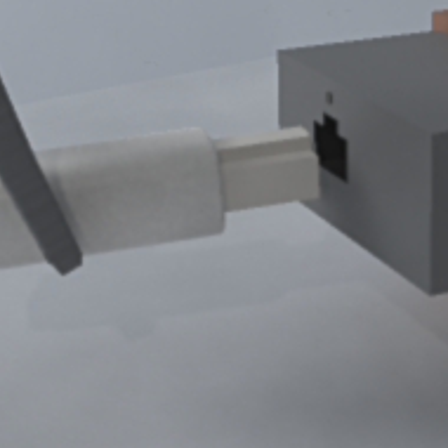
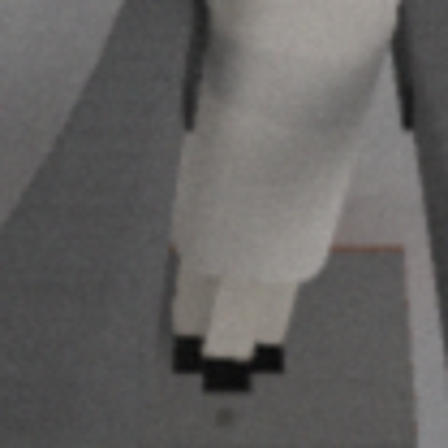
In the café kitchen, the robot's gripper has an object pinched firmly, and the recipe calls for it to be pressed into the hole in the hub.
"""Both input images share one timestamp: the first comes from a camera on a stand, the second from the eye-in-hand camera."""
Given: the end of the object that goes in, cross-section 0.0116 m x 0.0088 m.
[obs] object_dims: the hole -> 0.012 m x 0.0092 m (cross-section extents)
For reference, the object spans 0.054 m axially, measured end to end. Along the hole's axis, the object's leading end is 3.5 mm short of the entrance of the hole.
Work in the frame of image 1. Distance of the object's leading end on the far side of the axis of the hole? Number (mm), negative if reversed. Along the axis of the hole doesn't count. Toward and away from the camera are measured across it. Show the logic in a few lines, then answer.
Image 1: tip at (310, 164), hole at (330, 151)
Image 2: tip at (227, 314), hole at (228, 345)
Let g be the gap along the axis, d the offset away from image 1's camera, and s the offset downward in image 1
s ≈ 1.5 mm
In image 1 it looks 3.4 mm out along the axis: 0.91 g + 0.41 d = 3.4
In image 2 it looks 0.2 mm across the axis (right is positive): 0.97 d - 0.25 s = 0.2
Solving: g = 3.5 mm, d = 0.6 mm
=> +0.6
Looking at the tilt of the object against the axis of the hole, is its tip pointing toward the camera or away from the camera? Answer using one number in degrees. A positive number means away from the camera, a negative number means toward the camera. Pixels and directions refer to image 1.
-11
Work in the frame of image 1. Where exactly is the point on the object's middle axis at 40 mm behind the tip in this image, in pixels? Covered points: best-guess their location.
(47, 205)
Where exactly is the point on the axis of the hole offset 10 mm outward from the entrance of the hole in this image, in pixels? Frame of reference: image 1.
(270, 160)
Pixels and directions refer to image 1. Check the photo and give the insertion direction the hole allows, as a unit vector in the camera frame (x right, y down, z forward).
[0.91, -0.15, 0.38]
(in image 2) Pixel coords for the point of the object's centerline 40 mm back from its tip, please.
(292, 45)
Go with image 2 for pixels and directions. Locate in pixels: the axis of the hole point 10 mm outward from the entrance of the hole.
(225, 292)
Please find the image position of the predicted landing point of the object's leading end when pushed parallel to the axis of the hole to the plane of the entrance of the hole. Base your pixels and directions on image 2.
(229, 332)
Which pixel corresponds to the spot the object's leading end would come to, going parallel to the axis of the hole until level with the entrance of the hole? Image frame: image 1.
(330, 161)
